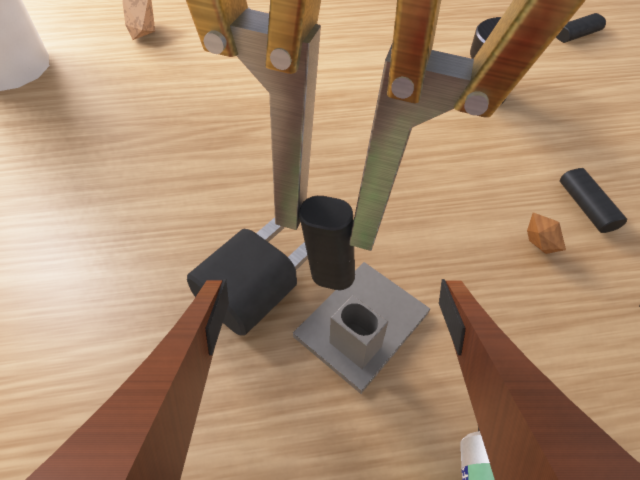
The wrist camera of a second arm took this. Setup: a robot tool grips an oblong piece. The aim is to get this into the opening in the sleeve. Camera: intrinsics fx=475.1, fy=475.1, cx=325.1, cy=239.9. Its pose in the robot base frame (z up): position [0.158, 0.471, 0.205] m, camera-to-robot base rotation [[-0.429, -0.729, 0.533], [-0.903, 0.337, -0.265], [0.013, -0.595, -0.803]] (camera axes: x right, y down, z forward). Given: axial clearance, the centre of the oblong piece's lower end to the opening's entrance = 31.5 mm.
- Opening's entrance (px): [359, 319]
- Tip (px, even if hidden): [333, 275]
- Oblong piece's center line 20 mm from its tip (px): [329, 246]
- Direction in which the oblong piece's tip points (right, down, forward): [0.07, 0.52, 0.85]
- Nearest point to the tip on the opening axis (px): [365, 278]
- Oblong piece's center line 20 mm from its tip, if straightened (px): [334, 242]
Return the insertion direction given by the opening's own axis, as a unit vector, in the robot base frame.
[0.00, 0.00, -1.00]
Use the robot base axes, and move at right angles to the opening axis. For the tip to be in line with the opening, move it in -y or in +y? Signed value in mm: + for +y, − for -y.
-10.0
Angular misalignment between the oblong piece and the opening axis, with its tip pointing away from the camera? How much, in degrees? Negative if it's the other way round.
5.4
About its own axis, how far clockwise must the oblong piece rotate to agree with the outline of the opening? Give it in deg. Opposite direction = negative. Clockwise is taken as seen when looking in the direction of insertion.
24.7
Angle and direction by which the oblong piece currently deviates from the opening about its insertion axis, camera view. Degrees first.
24.7° counterclockwise
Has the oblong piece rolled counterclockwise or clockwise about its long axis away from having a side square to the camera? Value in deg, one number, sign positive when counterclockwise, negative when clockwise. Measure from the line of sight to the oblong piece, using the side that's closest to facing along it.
-21.8
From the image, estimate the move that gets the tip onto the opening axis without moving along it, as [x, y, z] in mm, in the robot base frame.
[-6.0, -10.0, 0.0]
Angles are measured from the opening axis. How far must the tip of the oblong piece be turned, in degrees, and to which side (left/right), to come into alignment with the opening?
4.1 degrees, left
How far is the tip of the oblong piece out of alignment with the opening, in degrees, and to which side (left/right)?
4.1 degrees, right
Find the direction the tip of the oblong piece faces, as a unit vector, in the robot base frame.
[0.04, -0.11, -0.99]
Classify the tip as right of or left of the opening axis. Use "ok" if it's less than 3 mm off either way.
Left
